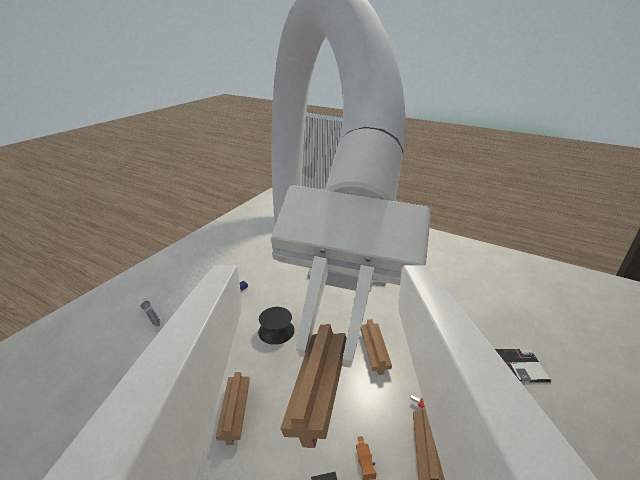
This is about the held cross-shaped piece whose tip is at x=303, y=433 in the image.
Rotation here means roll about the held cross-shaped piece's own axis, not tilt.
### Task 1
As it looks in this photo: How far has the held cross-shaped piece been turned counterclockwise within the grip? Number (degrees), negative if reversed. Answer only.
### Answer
19
